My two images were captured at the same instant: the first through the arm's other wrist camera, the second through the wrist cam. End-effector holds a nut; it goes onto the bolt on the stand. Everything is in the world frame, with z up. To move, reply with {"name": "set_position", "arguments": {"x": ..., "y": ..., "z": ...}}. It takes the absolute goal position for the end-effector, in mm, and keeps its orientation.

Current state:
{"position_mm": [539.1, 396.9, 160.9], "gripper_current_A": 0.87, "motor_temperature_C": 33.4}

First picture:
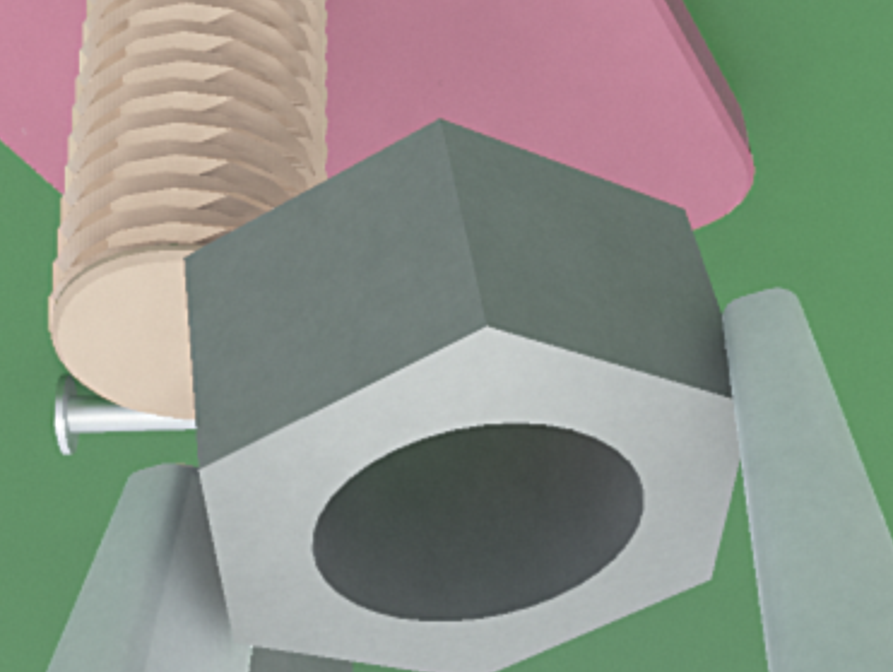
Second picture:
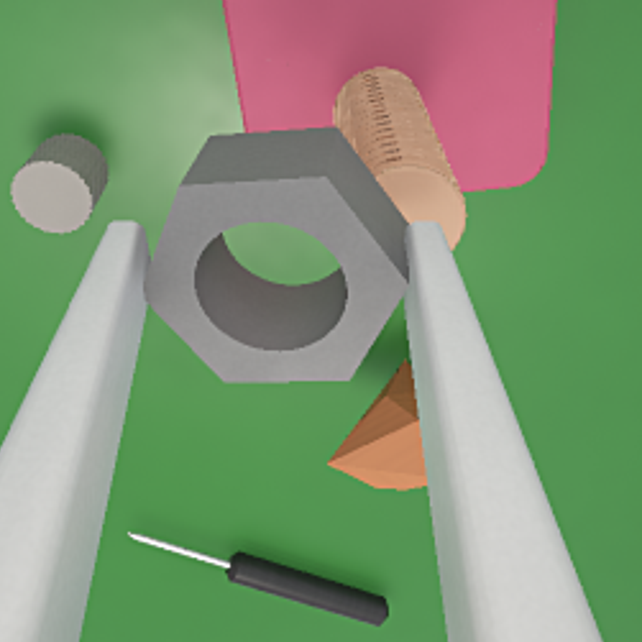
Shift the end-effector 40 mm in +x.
{"name": "set_position", "arguments": {"x": 579.1, "y": 396.9, "z": 160.9}}
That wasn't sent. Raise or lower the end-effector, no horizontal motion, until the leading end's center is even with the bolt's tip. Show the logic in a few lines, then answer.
Now at [539.1, 396.9, 160.9]
Move by [0.0, 0.0, -4.1]
x: 539.1 + 0.0 = 539.1
y: 396.9 + 0.0 = 396.9
z: 160.9 - 4.1 = 156.8
=> {"name": "set_position", "arguments": {"x": 539.1, "y": 396.9, "z": 156.8}}
